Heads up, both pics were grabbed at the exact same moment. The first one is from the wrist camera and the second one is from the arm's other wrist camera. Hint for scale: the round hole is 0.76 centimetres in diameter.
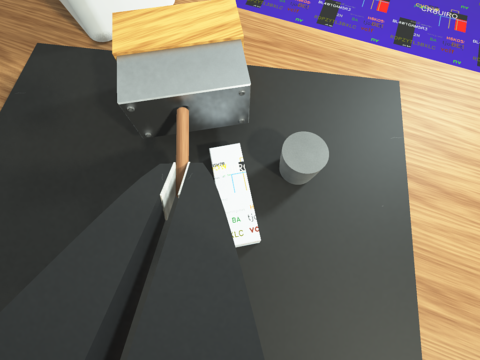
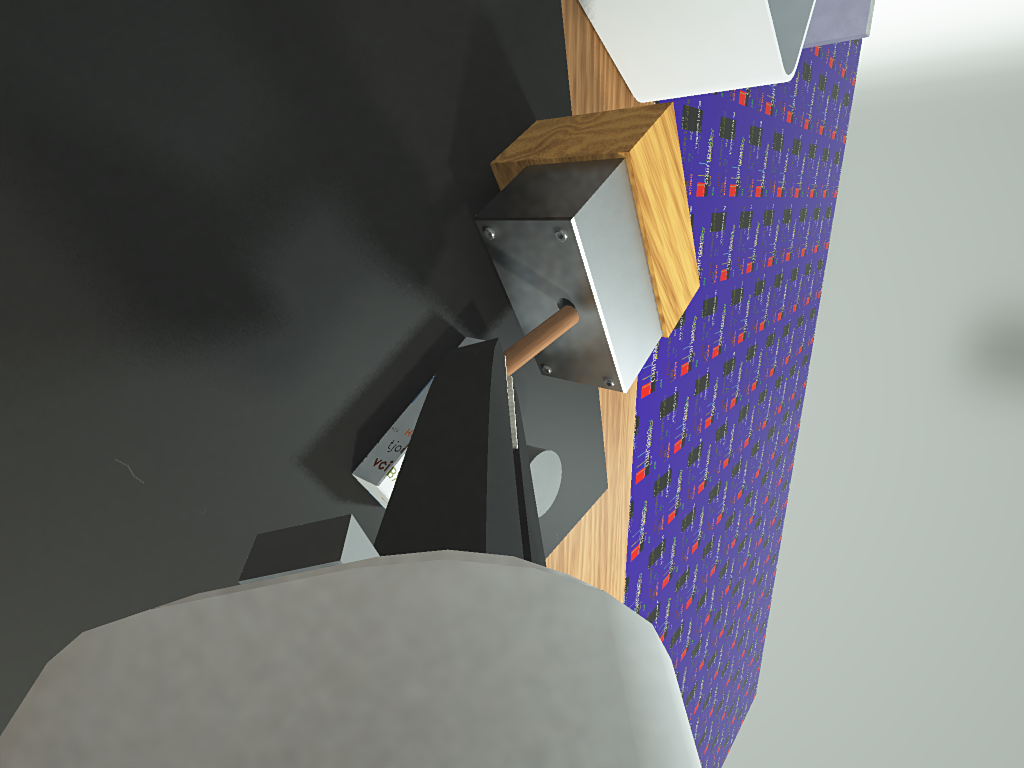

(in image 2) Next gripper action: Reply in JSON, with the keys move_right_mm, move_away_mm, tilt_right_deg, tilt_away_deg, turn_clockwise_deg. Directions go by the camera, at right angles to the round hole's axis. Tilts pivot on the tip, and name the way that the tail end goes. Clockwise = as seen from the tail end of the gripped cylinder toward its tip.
{"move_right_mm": -3.3, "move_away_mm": 3.3, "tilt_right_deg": 13, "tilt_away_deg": -1, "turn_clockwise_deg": 0}
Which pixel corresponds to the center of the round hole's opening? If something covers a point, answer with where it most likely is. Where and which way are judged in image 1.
(184, 109)
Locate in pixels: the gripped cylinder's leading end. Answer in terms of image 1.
(182, 109)
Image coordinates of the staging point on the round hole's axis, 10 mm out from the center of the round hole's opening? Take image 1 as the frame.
(185, 123)
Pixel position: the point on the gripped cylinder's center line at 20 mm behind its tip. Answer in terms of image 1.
(182, 140)
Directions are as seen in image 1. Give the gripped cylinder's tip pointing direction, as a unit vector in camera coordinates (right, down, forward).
[-0.03, -0.98, 0.17]
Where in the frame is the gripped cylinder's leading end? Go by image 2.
(572, 312)
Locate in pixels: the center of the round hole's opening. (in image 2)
(566, 306)
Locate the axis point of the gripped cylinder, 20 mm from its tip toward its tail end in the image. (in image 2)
(533, 343)
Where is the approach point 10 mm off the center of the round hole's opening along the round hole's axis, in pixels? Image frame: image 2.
(551, 324)
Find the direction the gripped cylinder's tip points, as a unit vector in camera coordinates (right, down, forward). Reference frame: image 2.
[0.71, -0.56, 0.43]
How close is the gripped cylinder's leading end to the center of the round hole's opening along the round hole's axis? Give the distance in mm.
3 mm
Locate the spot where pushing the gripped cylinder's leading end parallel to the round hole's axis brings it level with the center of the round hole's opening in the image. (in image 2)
(577, 307)
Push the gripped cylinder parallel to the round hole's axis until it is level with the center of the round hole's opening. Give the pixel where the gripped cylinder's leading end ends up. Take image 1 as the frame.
(182, 104)
